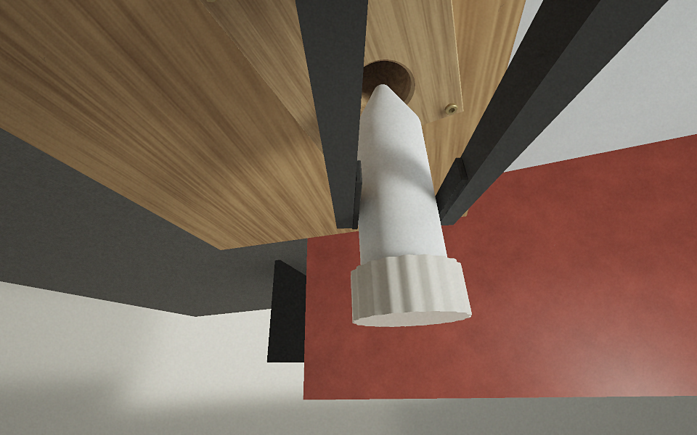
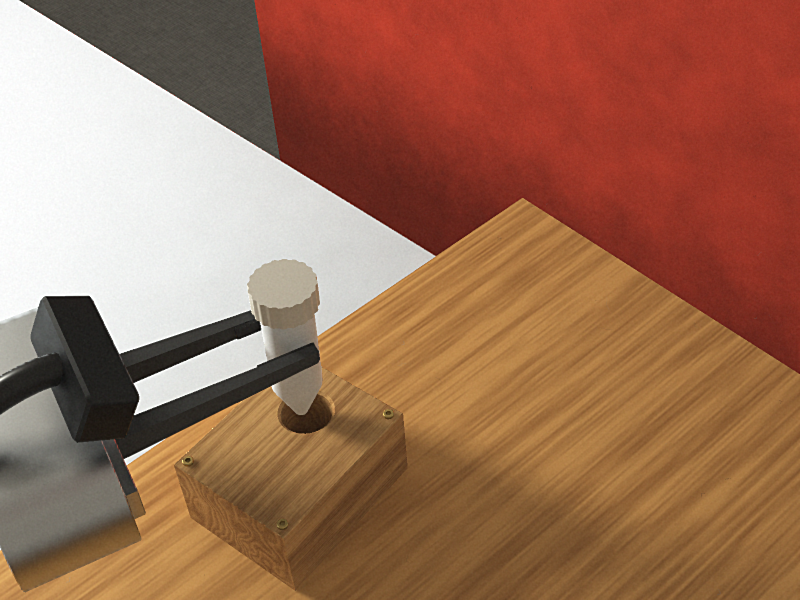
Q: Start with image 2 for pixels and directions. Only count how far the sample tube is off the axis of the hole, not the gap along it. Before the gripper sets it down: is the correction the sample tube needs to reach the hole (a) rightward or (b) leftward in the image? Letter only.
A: a
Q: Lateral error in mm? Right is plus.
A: -2.4 mm
